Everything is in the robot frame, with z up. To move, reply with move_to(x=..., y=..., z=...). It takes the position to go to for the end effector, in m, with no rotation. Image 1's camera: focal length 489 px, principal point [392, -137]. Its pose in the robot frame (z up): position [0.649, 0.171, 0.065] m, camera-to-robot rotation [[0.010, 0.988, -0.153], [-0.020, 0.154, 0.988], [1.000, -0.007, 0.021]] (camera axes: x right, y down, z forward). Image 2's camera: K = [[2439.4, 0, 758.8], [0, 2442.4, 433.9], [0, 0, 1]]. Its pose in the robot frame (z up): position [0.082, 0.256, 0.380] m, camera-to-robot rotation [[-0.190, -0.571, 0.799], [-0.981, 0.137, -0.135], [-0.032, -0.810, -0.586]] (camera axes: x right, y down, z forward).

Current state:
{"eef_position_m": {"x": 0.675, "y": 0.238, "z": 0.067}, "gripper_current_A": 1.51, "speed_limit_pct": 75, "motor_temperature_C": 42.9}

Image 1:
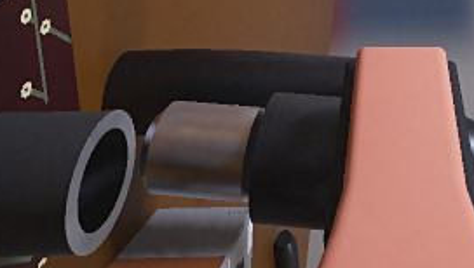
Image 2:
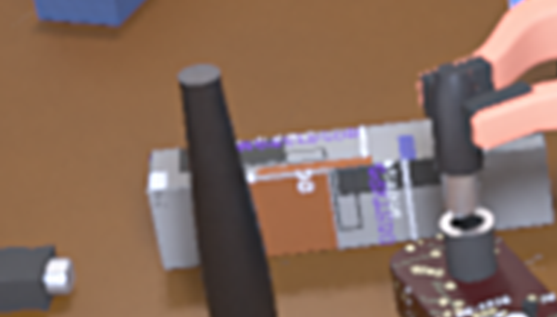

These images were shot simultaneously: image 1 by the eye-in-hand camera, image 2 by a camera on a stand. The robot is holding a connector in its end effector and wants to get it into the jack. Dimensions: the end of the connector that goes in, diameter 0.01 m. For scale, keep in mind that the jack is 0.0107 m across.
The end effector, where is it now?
{"x": 0.675, "y": 0.238, "z": 0.067}
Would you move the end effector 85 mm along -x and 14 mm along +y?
move_to(x=0.590, y=0.252, z=0.067)
